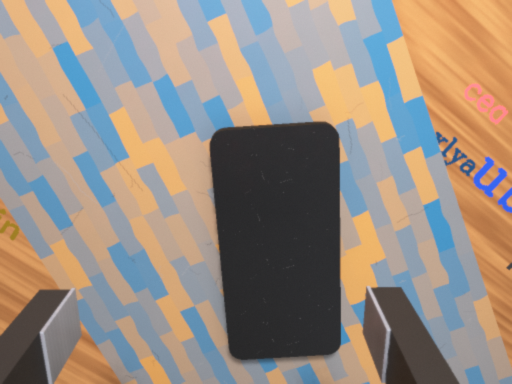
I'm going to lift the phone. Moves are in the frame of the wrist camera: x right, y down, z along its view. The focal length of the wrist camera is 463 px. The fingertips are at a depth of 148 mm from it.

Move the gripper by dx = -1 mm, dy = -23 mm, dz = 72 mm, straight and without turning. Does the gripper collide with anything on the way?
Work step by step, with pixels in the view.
Path of the gripper's tip: [221, 310] to [231, 222]
Height above the table: 118 mm to 42 mm
Nothing is in the way.
Answer: No.
